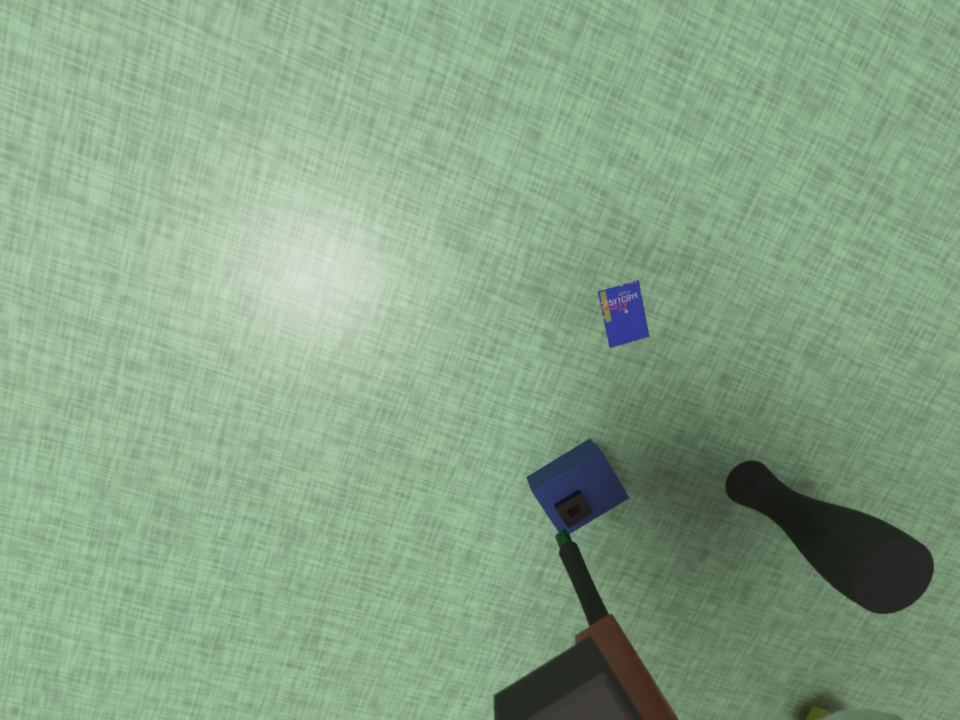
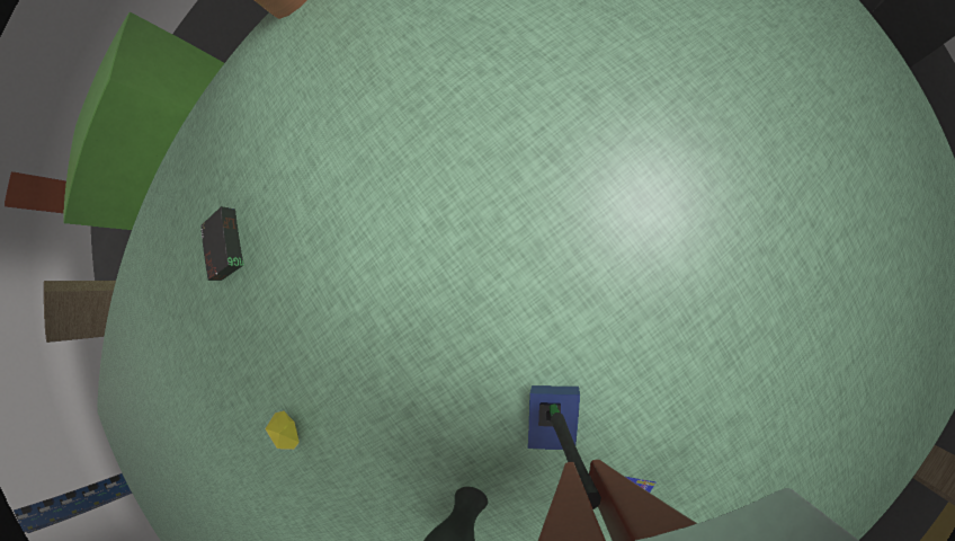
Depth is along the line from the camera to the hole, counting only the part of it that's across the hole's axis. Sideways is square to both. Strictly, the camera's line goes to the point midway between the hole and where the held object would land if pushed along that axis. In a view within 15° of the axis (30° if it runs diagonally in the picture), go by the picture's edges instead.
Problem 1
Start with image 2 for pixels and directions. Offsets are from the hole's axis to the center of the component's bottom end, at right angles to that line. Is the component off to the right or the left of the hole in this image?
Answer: The right
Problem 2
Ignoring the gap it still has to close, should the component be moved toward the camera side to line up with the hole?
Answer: No
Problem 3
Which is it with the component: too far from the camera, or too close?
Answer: Too close to the camera, 9.5 mm.
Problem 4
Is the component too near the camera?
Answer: Yes
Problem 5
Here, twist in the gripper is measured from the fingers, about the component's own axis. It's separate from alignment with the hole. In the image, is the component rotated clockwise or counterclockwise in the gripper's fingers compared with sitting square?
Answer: counterclockwise
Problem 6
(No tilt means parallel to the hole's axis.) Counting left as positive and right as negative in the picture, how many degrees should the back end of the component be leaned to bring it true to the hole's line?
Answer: 11°
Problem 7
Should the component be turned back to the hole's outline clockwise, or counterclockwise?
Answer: clockwise
